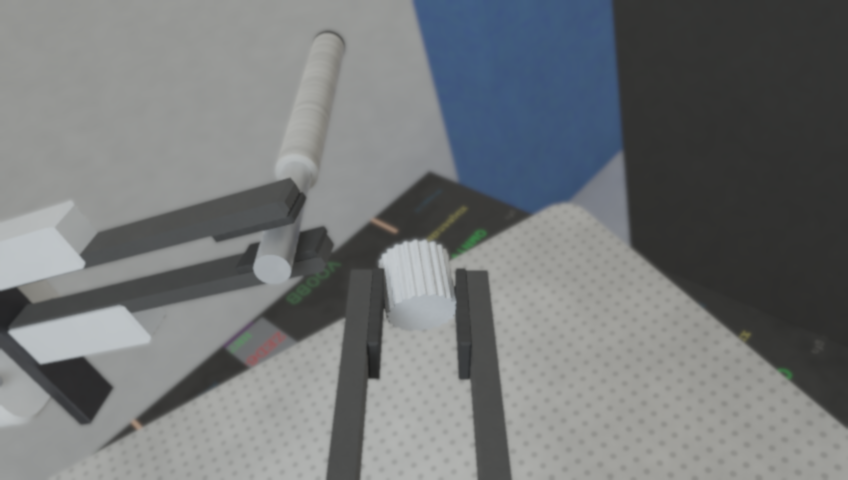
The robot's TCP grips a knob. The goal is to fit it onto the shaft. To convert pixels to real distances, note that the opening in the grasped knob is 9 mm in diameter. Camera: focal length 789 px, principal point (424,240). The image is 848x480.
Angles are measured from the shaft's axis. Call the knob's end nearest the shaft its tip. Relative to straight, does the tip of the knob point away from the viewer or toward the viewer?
toward

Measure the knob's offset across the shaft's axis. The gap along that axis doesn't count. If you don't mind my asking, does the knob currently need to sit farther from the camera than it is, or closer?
farther

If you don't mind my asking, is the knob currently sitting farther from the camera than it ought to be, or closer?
closer

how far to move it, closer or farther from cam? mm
farther, 11.1 mm

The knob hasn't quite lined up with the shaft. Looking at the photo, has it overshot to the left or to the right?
It has overshot to the right.

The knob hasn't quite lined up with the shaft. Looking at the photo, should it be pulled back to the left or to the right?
It should be pulled back to the left.

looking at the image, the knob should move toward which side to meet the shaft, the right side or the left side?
the left side

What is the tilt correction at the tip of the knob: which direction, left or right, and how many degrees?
Right, 11°

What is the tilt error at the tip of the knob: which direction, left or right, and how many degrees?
Left, 11°

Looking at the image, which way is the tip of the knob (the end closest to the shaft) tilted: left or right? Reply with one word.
left
